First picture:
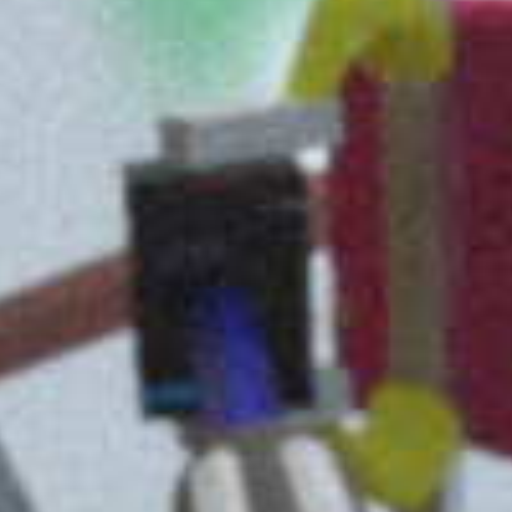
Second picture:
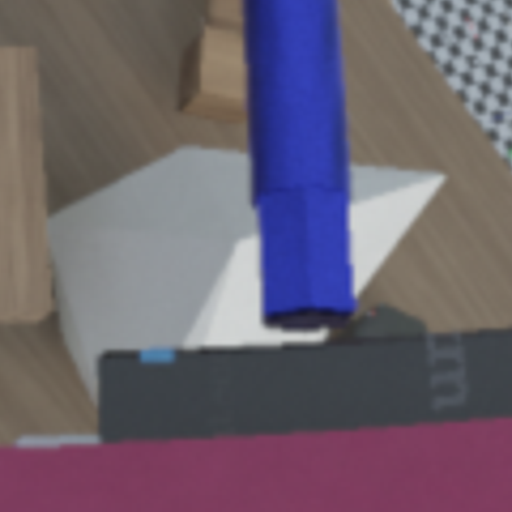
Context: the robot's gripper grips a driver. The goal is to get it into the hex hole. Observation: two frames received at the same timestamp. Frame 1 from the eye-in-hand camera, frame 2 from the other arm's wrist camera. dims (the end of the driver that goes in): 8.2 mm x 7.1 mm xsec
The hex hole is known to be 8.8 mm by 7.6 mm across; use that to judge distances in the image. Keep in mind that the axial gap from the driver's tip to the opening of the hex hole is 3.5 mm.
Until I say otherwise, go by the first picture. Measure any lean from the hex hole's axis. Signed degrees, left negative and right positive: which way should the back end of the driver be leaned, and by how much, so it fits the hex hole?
+2°
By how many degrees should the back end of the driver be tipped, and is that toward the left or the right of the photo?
2°, toward the right.
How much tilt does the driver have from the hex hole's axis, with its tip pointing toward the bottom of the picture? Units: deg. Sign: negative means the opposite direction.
1
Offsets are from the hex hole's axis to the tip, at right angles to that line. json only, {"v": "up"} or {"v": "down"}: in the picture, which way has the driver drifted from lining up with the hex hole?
{"v": "down"}
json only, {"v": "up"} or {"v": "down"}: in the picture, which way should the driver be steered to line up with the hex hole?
{"v": "up"}
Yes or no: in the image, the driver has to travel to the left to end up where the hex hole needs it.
Yes
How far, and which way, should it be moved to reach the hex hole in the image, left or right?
3.3 mm left
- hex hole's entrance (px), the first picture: (191, 302)
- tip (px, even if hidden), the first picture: (217, 314)
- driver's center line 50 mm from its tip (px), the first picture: (242, 418)
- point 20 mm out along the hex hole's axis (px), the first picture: (203, 340)
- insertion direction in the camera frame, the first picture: [-0.02, -0.17, 0.98]
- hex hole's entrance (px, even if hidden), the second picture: (319, 374)
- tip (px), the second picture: (308, 324)
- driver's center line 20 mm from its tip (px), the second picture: (295, 87)
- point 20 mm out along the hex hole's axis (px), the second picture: (301, 137)
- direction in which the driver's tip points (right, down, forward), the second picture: [0.02, 0.92, -0.39]
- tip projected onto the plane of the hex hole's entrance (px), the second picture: (311, 368)
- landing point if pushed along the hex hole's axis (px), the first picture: (215, 308)
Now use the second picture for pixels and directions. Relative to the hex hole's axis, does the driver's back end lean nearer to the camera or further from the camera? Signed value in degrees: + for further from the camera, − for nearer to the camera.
2
